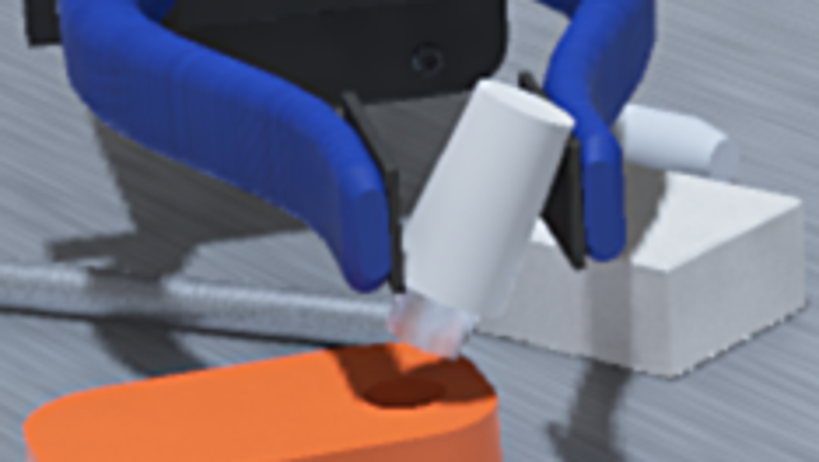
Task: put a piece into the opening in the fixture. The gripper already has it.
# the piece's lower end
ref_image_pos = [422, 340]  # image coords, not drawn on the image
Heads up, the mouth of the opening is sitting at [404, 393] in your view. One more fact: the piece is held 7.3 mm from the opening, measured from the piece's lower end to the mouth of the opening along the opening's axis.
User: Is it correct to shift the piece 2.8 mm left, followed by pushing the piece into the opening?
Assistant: No. Swing the piece's tail end 27 degrees left and 6 degrees towards the camera, pivoting on its lower end. Then make that move, and slide it straight in.
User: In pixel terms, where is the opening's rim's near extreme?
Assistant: [405, 409]
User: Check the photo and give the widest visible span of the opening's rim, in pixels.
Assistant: 84 px
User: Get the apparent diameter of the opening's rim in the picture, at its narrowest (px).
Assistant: 32 px
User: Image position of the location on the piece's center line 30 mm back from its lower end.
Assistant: [513, 133]
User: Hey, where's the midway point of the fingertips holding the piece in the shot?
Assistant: [487, 219]
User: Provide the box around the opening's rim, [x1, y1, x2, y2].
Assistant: [362, 377, 446, 410]
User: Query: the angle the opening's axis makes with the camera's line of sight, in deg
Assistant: 68 degrees
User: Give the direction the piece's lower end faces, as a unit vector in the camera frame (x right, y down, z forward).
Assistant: [-0.39, 0.88, 0.27]
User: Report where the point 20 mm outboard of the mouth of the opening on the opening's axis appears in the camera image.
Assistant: [394, 250]
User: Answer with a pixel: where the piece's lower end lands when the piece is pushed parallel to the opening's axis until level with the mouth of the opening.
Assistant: [425, 392]
